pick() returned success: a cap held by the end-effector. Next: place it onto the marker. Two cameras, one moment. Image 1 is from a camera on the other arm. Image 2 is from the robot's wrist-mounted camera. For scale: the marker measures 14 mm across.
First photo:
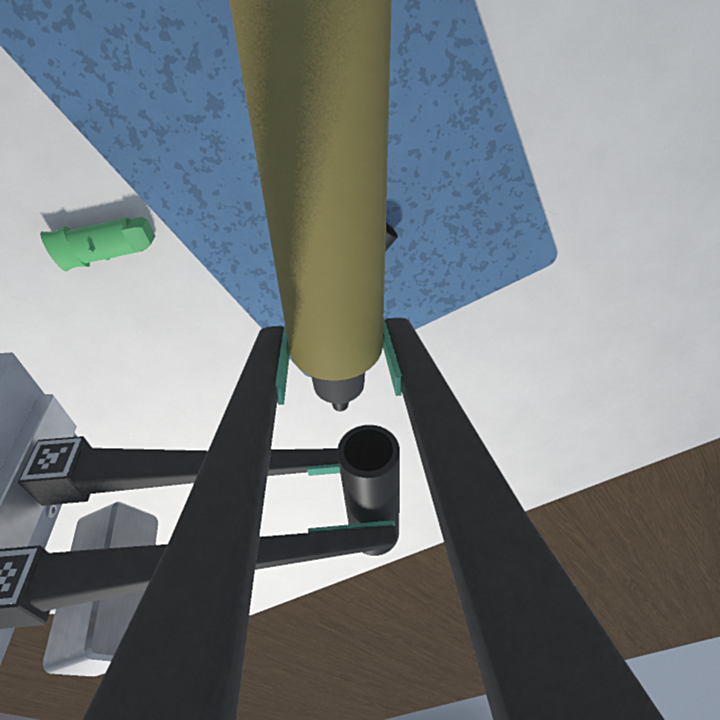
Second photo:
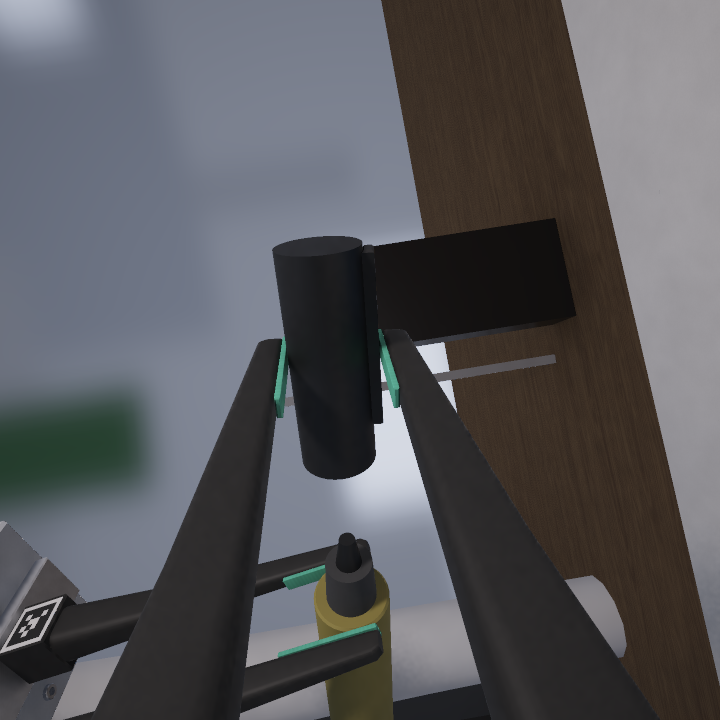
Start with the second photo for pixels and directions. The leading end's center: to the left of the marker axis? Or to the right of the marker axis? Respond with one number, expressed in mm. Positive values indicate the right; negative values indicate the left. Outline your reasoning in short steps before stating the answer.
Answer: Leading end at (339, 455), marker at (346, 539)
Gap along the axis ≈ 21.2 mm
Pushed straight on, it lands at (344, 517)
Its miss has a component of 0.4 px to the left
Scale that way ≈ 3.8 px/mm
Offset = 0.4 / 3.8 = 0.1 mm
So: -0.1
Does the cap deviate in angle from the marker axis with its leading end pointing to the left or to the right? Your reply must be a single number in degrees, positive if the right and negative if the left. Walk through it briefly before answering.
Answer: Leading end at (339, 455)
50 mm back along its center line: (318, 258)
If it were straight, that would be at (322, 260)
The difference has a component of 3.7 px to the left
At about 4.91 px/mm, that's 3.7 / 4.91 = 0.8 mm
Its rear end leans asin(0.8 / 50) = 1° that way, so its leading end points to the right
So: 1
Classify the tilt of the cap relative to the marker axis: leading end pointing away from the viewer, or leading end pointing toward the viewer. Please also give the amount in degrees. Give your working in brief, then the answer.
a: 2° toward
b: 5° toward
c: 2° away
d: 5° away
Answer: If it were straight, the cap would be seen about 51° from end-on
It's seen about 53° from end-on
Its rear end leans 53 - 51 = 2° away from the viewer, so its leading end points toward the viewer
So: a
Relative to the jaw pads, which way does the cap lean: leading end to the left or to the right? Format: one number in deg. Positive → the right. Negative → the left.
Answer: 1
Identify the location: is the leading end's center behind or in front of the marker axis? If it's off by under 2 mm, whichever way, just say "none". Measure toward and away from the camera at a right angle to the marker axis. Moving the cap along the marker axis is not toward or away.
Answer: Behind
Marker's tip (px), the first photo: (340, 405)
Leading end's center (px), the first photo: (368, 449)
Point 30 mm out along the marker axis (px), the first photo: (345, 467)
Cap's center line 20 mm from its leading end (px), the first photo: (371, 485)
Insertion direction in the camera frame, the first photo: [-0.03, -0.71, -0.70]
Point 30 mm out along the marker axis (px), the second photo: (338, 445)
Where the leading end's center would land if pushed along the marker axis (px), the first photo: (368, 403)
